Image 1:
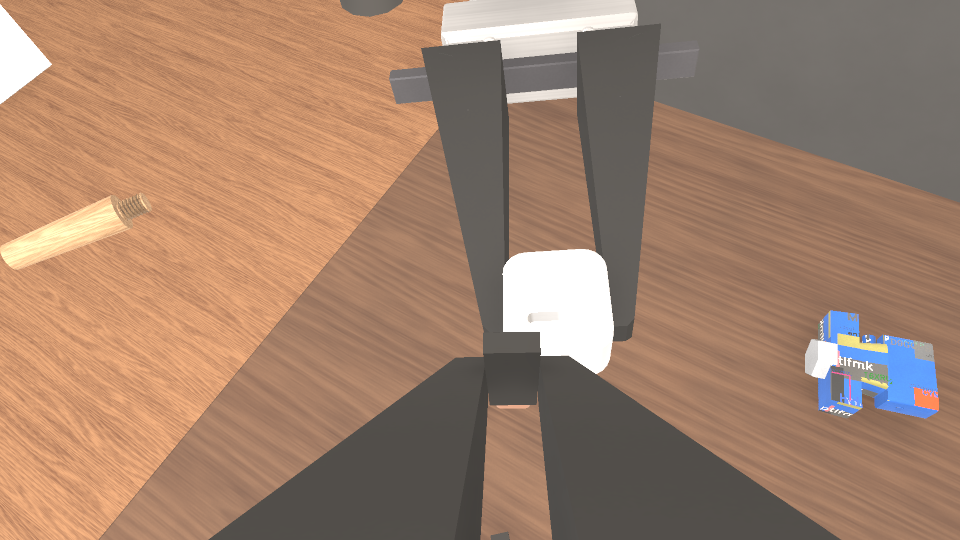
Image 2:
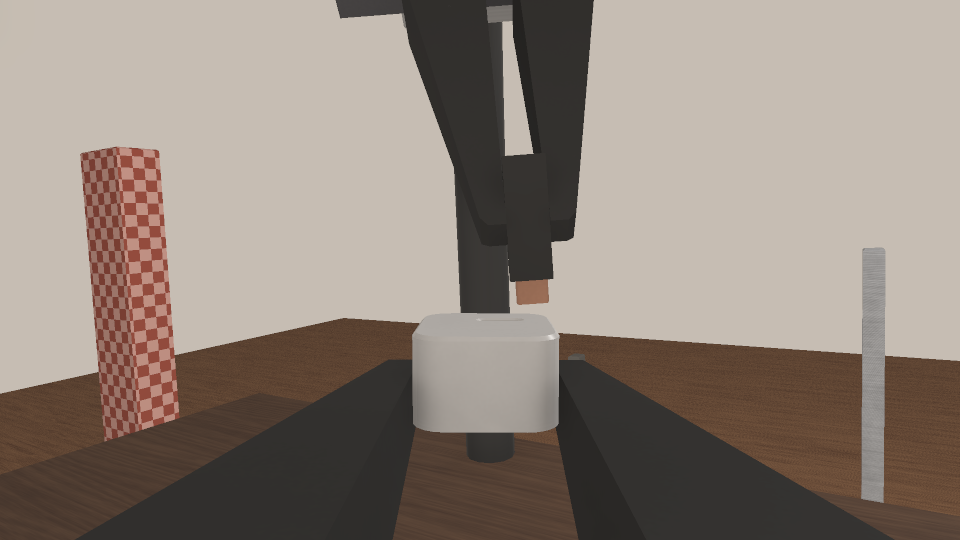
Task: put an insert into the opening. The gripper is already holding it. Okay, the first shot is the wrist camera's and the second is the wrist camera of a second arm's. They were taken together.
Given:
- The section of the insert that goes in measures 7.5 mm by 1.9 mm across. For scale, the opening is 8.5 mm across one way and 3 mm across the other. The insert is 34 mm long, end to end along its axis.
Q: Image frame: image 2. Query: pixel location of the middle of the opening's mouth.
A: x=500, y=319
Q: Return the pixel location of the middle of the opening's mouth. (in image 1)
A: x=545, y=316
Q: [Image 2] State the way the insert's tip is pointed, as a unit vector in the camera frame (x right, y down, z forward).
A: [0.07, 1.00, 0.06]
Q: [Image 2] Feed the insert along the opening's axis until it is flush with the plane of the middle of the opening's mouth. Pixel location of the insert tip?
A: x=533, y=305
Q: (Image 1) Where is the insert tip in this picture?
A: x=513, y=404
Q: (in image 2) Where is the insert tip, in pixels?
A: x=533, y=303
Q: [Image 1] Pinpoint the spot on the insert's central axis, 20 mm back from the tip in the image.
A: x=512, y=371
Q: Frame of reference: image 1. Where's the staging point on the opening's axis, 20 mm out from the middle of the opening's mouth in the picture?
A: x=542, y=274
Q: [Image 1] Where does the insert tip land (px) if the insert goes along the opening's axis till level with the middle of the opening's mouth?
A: x=513, y=404
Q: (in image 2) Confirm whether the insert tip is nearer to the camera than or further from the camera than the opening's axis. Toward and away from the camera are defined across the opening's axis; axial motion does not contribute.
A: further
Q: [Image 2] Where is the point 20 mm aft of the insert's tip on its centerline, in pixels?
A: x=527, y=216
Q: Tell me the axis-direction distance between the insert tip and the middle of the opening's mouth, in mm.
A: 0 mm
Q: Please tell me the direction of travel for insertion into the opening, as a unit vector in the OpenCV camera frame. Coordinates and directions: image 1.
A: [0.13, 0.51, 0.85]
